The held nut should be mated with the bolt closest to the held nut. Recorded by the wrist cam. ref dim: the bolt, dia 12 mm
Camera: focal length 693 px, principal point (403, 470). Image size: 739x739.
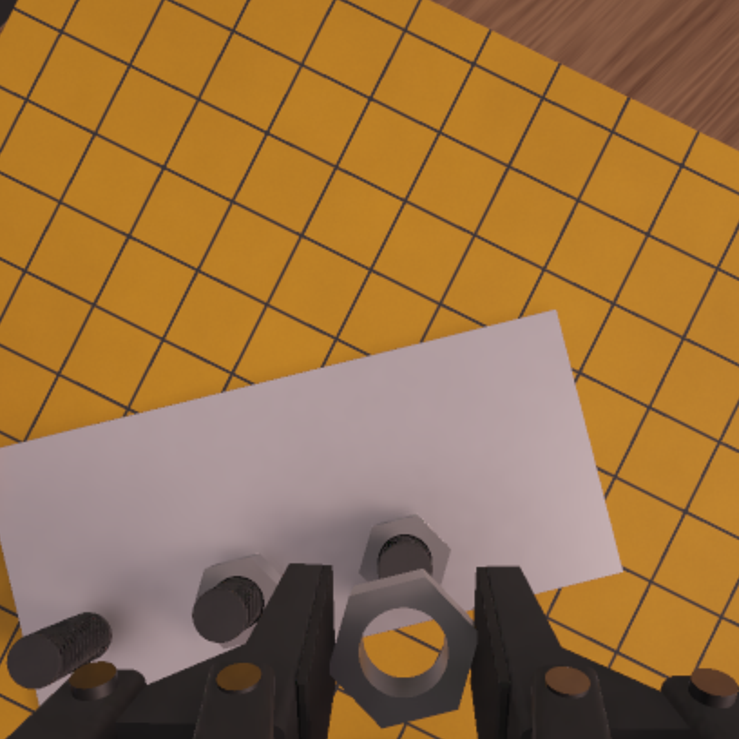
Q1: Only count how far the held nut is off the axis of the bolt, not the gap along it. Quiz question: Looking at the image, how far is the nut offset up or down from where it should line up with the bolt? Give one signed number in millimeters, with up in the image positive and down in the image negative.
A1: -5.8 mm
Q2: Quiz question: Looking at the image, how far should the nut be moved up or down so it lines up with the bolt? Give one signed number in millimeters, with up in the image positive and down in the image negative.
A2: +5.8 mm
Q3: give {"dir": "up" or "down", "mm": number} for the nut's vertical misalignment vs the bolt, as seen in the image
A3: {"dir": "down", "mm": 5.8}
